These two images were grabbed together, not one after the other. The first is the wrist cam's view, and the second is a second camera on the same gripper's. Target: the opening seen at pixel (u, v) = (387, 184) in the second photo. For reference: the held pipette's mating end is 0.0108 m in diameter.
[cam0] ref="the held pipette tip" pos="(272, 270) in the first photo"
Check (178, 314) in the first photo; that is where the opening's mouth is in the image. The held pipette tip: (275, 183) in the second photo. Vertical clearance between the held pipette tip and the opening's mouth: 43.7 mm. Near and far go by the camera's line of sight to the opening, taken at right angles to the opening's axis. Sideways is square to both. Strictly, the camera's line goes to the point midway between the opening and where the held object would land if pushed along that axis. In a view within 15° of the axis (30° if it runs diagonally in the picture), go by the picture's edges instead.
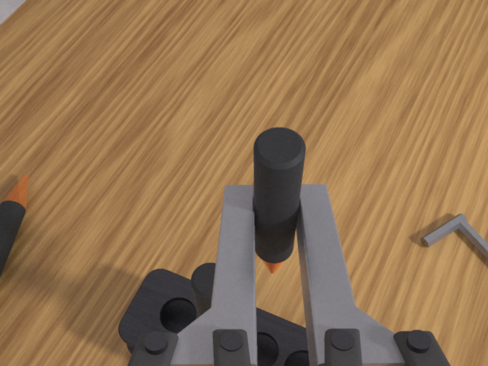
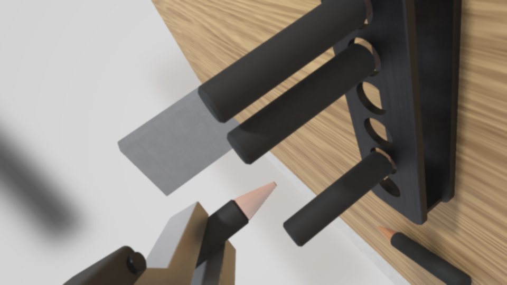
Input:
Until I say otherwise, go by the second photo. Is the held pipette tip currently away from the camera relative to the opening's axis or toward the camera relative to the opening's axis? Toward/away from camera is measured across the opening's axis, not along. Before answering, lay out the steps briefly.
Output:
The second photo: tip at (275, 183), opening at (387, 184)
The first photo: tip at (272, 270), opening at (178, 314)
Let g be the gap along the axis, d the offset away from the second photo's camera, and s the offset downward in the second photo
s ≈ -30.3 mm
In the second photo it looks 32.1 mm out along the axis: 0.92 g + 0.38 d + 0.04 s = 32.1
In the first photo it looks 3.3 mm out along the axis: 0.36 g + 0.92 d - 0.16 s = 3.3
Solving: g = 44.0 mm, d = -18.9 mm
So: Toward
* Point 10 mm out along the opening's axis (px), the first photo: (175, 305)
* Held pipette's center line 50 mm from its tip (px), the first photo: (277, 189)
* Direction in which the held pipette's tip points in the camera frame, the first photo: [0.02, 0.54, 0.84]
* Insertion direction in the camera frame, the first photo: [0.02, 0.54, 0.84]
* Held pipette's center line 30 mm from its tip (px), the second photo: (216, 229)
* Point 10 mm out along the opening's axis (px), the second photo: (371, 197)
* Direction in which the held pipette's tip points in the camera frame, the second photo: [0.79, -0.59, 0.15]
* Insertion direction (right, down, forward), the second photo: [0.80, -0.59, 0.15]
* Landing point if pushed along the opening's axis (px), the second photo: (353, 122)
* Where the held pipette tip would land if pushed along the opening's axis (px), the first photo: (269, 316)
